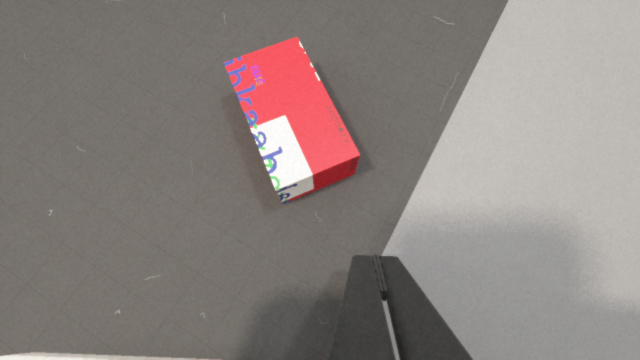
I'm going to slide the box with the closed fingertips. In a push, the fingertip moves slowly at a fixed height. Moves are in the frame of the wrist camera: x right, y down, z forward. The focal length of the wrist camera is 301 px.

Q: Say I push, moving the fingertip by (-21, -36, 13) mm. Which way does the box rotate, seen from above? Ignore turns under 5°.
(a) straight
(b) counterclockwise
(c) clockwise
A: a

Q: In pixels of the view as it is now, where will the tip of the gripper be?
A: (315, 158)

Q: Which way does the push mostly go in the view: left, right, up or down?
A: up

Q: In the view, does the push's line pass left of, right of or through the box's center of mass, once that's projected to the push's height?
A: Through it
